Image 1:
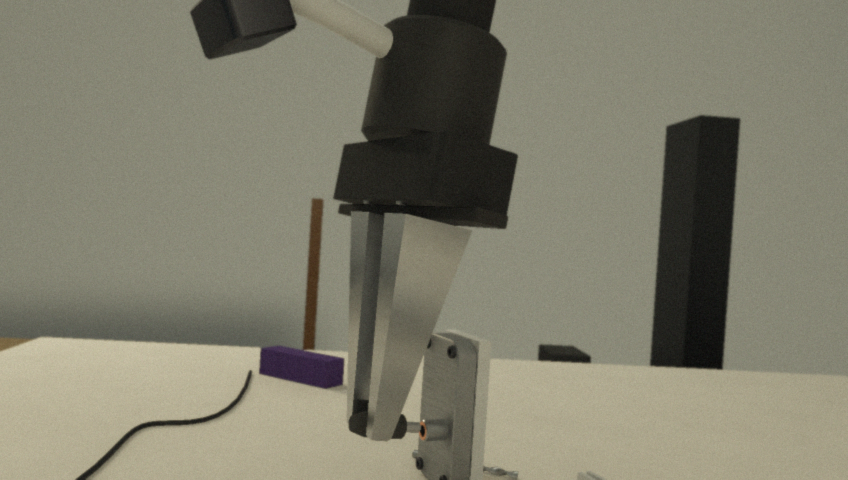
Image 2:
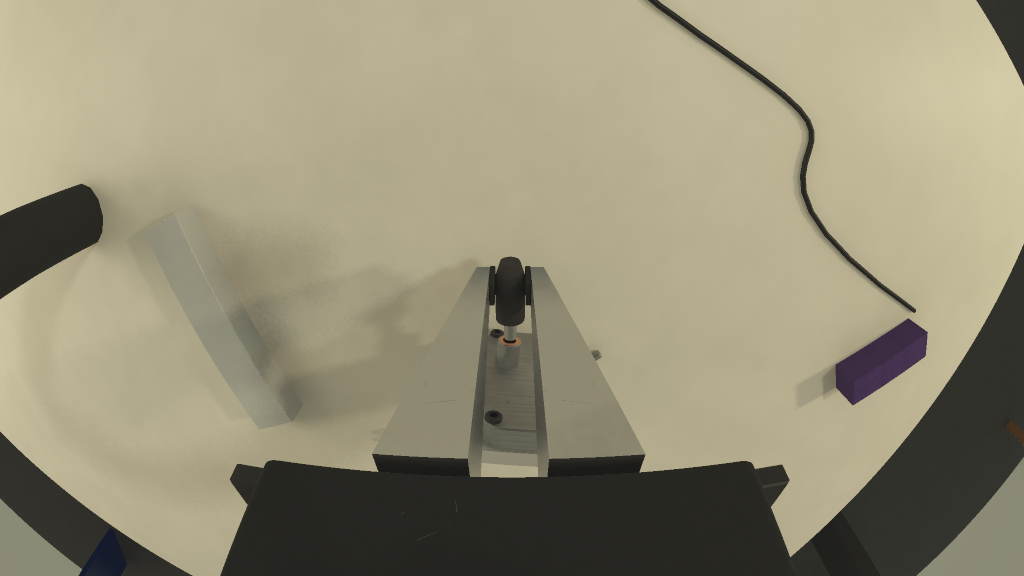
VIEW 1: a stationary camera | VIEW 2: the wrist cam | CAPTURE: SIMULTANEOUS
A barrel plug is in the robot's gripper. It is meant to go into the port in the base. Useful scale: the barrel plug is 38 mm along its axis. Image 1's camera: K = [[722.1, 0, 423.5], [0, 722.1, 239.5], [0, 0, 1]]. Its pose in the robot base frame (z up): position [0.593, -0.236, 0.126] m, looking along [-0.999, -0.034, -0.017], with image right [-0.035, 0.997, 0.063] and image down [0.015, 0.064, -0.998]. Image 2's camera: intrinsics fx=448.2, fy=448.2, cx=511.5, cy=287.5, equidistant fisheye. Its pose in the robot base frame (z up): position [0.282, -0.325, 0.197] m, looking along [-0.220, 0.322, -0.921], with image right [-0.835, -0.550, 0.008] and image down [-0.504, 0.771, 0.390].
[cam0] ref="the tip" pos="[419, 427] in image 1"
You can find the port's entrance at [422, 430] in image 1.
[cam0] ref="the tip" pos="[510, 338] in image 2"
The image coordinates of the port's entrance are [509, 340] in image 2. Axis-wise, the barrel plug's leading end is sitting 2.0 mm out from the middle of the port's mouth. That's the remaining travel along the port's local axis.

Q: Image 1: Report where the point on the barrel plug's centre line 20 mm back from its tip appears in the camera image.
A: [385, 425]
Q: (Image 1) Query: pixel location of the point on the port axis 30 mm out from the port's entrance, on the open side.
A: [367, 434]
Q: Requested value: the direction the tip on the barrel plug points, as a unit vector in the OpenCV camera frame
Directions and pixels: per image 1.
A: [0.83, 0.19, 0.52]
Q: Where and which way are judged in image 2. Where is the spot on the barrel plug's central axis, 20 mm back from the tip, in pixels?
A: [510, 300]
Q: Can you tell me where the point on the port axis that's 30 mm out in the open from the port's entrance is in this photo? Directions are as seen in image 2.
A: [517, 278]
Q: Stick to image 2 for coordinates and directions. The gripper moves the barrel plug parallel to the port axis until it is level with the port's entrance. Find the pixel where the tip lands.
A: [509, 342]
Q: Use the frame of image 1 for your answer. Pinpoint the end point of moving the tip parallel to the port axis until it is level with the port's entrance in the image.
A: [422, 427]
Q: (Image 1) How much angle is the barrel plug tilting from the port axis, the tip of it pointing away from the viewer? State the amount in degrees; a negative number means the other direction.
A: 8
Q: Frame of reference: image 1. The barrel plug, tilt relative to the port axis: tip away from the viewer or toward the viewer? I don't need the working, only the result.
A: away
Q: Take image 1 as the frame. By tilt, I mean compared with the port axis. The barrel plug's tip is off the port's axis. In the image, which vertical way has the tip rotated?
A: Down
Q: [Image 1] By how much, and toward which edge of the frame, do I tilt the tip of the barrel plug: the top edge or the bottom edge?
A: 6° toward the top edge
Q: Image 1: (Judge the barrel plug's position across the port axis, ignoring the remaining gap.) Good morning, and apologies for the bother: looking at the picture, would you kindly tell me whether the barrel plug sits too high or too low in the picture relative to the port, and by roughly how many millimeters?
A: Too high, by 1.7 mm
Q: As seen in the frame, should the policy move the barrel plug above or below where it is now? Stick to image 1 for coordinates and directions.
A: Below
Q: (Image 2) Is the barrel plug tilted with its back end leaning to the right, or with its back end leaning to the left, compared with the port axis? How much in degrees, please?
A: 6° left
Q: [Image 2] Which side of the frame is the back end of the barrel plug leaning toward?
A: Left
